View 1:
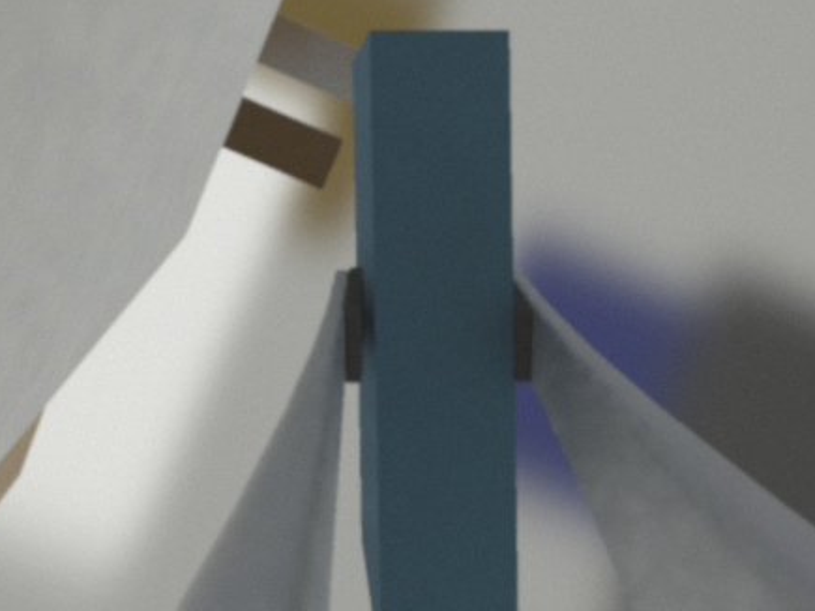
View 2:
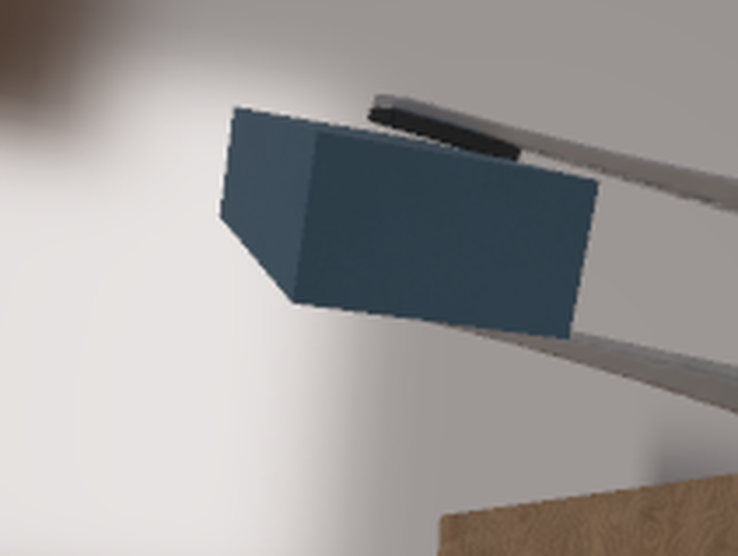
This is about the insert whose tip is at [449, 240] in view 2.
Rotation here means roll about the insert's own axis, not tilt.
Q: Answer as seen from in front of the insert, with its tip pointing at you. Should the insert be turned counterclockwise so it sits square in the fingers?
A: No
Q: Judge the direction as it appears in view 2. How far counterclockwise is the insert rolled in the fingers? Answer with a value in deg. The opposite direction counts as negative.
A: +5.6
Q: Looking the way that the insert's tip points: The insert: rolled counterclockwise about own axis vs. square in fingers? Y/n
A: No
